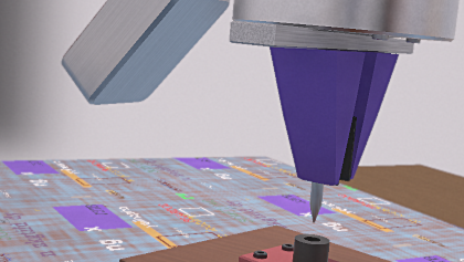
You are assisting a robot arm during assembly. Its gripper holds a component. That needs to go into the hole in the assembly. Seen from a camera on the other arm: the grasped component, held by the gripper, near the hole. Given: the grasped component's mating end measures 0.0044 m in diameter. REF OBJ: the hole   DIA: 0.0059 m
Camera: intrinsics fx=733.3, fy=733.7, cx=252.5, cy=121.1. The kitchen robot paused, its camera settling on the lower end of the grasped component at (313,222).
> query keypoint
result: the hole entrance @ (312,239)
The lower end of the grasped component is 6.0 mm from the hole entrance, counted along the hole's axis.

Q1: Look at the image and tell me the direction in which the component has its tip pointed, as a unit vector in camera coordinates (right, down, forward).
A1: [-0.09, 0.99, 0.12]

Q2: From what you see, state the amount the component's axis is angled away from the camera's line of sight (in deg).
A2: 76°

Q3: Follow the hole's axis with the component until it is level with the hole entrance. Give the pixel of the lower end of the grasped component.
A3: (312,239)
